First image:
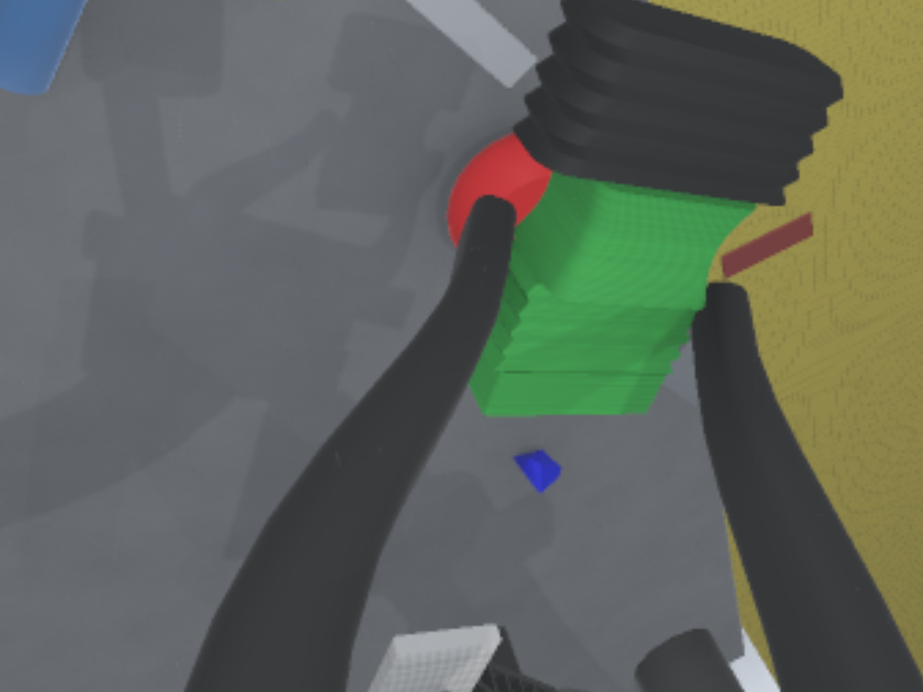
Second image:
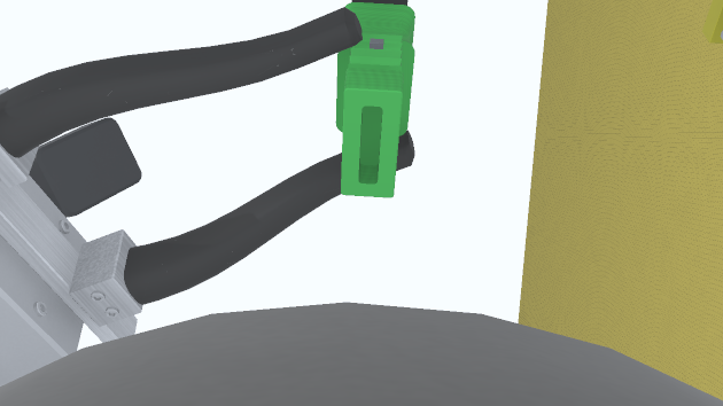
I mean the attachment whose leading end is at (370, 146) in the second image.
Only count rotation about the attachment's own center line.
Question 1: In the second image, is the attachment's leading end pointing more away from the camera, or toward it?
Toward

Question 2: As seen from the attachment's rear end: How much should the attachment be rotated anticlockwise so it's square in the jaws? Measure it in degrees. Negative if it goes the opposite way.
-25
